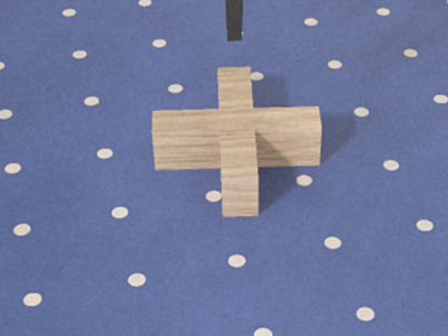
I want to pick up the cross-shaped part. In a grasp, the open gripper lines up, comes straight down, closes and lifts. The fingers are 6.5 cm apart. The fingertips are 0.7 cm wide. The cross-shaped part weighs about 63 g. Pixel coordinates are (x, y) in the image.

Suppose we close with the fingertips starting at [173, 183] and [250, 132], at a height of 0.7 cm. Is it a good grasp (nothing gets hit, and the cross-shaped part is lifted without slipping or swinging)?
No.
